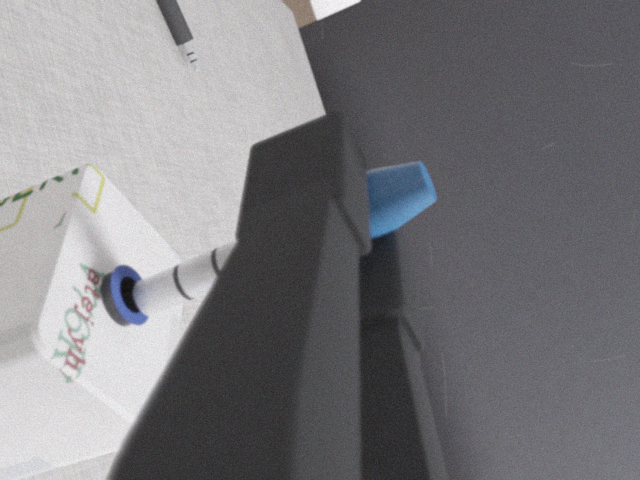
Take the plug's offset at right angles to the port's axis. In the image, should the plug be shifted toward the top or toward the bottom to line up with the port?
Toward the top
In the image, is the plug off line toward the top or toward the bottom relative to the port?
Toward the bottom
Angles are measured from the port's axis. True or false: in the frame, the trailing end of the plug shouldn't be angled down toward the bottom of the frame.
False
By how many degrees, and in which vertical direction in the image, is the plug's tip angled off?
3° down
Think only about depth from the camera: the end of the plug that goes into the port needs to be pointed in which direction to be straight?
Toward the camera
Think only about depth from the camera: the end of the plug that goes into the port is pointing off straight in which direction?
Away from the camera
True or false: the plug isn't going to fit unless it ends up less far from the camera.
True
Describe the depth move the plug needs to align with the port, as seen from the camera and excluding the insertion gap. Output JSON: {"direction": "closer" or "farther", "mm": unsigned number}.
{"direction": "closer", "mm": 1.9}
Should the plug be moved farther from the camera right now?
No
